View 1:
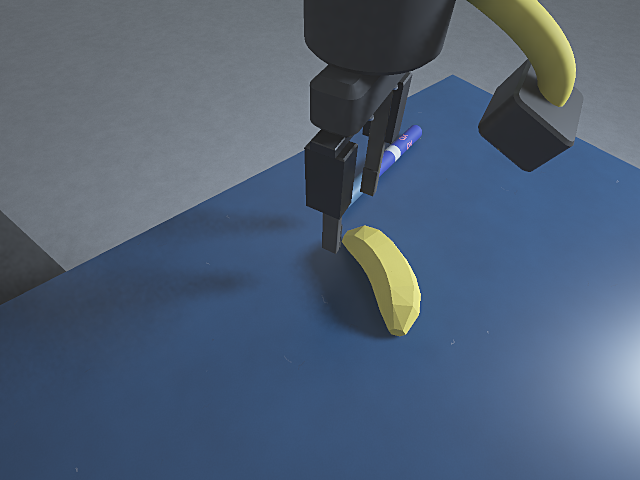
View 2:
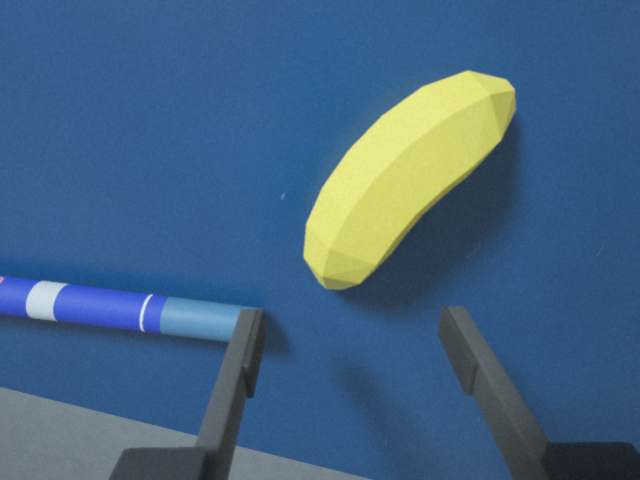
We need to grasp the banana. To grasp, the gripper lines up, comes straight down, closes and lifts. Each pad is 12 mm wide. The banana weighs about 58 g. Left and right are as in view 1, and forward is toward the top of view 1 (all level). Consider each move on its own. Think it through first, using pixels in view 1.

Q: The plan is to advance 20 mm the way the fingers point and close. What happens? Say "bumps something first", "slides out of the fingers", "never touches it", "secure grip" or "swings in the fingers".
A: Open fingertips: (332, 258) and (363, 210)
Their height above the table: 19 mm
Way in: clear.
The fingers overlap it by 5 mm from their tips.
They meet a corner or a slope.
That's too steep for friction to hold.
Answer: slides out of the fingers

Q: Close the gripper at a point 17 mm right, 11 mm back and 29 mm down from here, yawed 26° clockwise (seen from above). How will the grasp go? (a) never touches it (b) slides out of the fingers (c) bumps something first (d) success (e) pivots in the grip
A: Open fingertips: (340, 266) and (394, 233)
Their height above the table: 10 mm
Way in: clear.
The fingers overlap it by 20 mm from their tips.
Width at the pads: 34 mm
Once gripped, the pads press on it head-on.
Weight: about 58 g
Center of mass: (383, 269), 25 mm horizontally from the middle of where it's gripped
The pads can hold that.
Answer: d

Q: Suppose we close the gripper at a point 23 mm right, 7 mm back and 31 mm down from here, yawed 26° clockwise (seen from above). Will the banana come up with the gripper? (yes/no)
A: Open fingertips: (347, 264) and (400, 232)
Their height above the table: 8 mm
Way in: clear.
The fingers overlap it by 23 mm from their tips.
Width at the pads: 35 mm
Once gripped, the pads press on it about 5° from head-on.
Weight: about 58 g
Center of mass: (383, 269), 25 mm horizontally from the middle of where it's gripped
The pads can hold that.
Answer: yes
